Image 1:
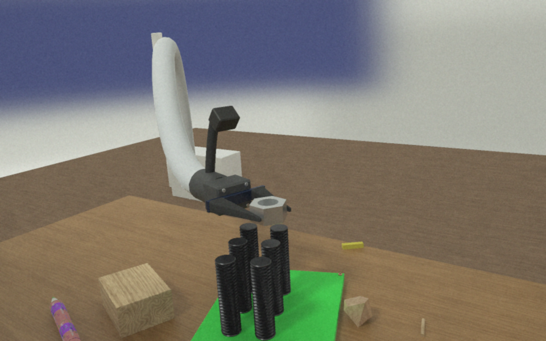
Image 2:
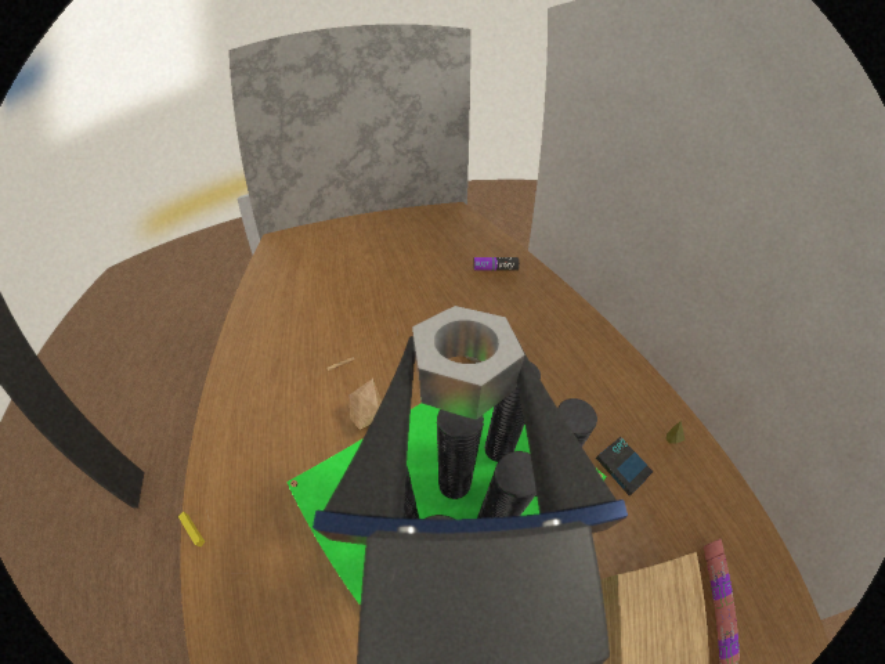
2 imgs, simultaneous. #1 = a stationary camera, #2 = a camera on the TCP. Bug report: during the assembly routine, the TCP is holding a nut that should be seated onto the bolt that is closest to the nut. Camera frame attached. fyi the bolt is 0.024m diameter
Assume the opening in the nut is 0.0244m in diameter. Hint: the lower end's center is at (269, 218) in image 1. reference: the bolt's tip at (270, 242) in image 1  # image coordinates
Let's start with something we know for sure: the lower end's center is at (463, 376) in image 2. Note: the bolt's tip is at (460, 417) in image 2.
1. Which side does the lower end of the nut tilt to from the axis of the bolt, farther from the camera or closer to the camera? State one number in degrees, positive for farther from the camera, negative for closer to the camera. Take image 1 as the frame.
-0.2
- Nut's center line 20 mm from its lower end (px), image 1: (268, 202)
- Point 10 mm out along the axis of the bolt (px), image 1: (270, 235)
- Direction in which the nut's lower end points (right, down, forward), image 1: [0.06, 0.96, 0.27]
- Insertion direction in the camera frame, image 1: [0.05, 0.96, 0.27]
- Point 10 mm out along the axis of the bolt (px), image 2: (461, 405)
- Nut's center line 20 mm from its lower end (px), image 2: (466, 341)
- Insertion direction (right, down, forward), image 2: [0.00, 0.76, 0.65]
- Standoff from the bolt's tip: 30.5 mm
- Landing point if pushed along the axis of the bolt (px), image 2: (460, 417)
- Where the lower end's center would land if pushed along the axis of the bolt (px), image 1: (270, 242)
